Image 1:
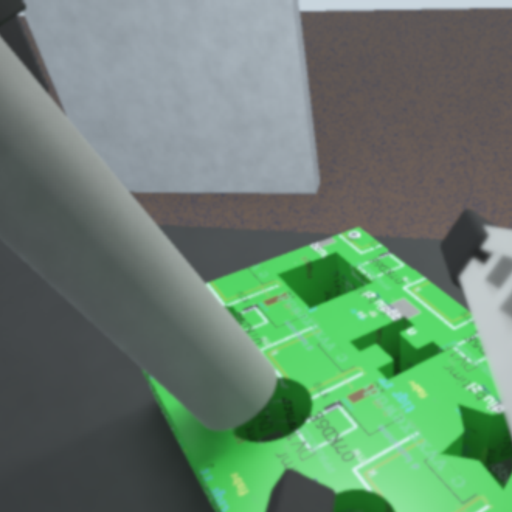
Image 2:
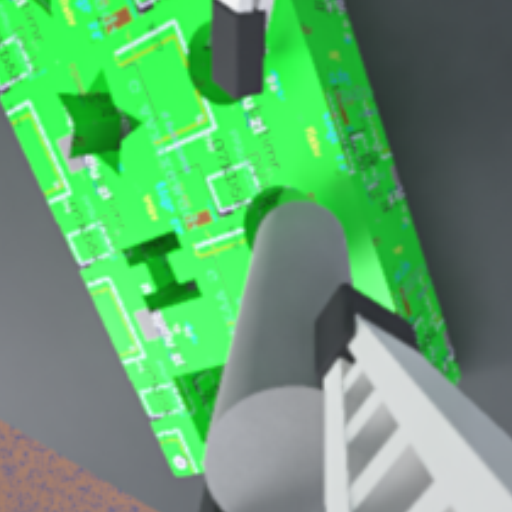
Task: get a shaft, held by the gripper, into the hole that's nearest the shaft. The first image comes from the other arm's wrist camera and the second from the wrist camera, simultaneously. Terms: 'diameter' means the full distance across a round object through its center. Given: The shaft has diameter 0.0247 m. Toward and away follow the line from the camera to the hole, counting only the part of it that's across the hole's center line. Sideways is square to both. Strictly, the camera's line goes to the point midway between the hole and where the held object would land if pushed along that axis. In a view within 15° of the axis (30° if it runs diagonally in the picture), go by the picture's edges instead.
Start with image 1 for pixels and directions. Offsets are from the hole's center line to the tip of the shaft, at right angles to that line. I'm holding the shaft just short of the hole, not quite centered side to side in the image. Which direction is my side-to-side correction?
Rightward.
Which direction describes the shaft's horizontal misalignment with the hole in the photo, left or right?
Left
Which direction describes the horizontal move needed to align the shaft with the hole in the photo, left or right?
Right
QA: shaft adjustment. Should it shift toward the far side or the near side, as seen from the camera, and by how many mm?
Near side, 3.6 mm
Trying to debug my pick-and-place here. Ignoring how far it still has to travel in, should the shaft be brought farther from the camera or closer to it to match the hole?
Closer
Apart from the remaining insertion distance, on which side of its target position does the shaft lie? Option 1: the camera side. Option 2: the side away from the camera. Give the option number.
2
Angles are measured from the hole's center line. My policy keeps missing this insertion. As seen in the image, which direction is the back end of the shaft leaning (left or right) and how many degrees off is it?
Left, 21 degrees
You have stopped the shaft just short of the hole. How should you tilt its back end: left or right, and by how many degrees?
Right, 21°
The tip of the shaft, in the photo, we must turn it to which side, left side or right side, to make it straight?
left
